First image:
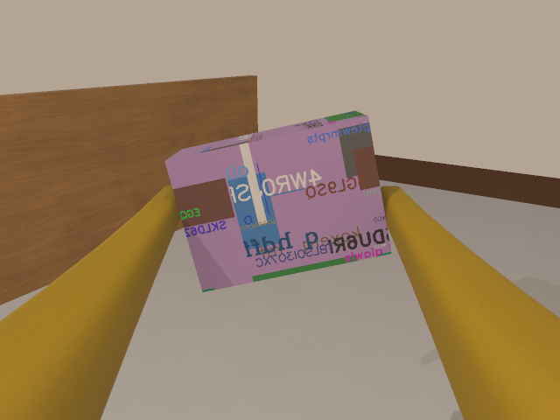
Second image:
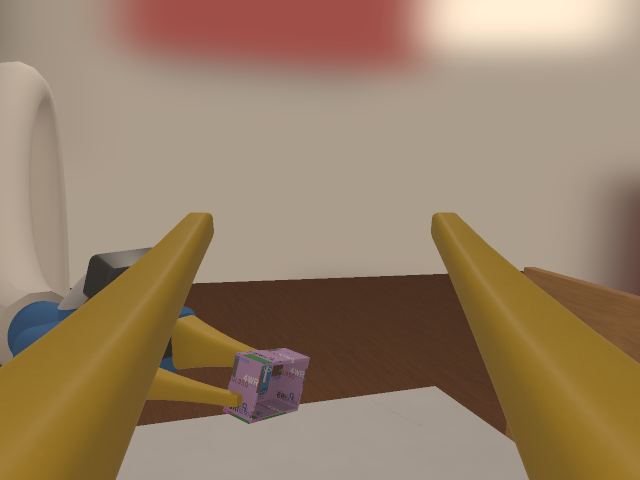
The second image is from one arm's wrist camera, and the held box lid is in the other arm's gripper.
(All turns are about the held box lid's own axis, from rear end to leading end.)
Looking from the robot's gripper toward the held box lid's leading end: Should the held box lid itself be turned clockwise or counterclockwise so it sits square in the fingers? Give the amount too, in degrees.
Clockwise, 12.4°
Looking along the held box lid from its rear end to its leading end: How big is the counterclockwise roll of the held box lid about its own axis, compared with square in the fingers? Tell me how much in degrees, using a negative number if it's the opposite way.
12.4
